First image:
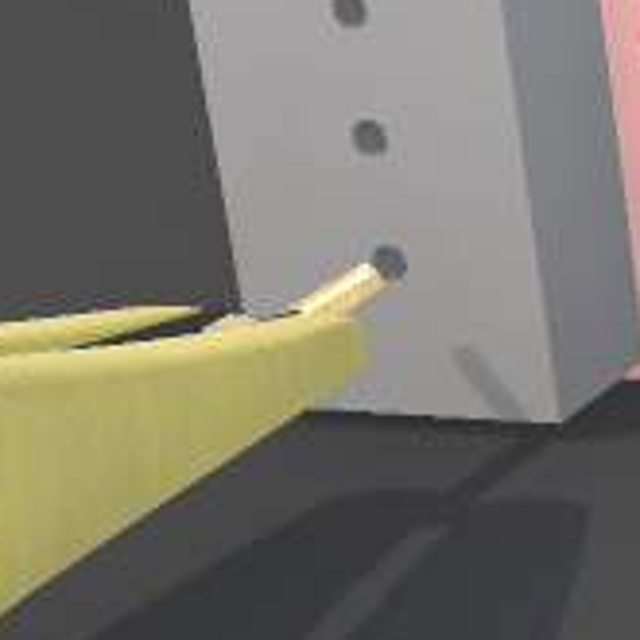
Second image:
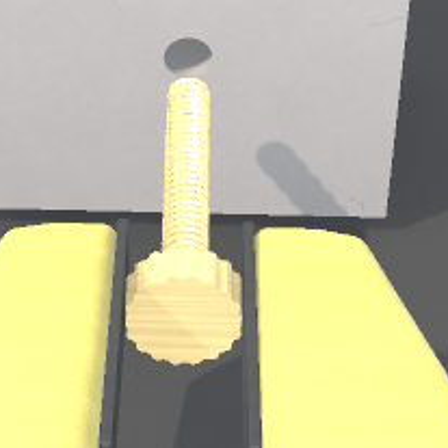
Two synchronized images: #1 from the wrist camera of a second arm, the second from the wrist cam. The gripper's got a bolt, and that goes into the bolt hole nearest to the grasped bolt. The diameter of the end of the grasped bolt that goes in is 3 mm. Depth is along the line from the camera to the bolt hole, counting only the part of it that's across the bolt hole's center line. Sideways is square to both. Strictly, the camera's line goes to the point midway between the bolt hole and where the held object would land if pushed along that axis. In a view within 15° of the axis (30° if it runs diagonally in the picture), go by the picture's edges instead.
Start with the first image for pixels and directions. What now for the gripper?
It's lined up and straight, so guide it straight in.
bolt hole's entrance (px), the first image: (389, 263)
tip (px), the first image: (367, 279)
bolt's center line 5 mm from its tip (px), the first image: (338, 297)
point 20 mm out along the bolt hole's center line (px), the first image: (270, 337)
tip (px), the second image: (189, 93)
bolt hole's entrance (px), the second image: (188, 57)
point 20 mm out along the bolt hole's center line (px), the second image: (183, 245)
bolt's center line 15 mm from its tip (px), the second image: (185, 236)
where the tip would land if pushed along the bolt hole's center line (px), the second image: (189, 59)
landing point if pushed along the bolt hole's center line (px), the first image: (391, 265)

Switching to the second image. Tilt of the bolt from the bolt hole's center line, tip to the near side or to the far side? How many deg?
0°
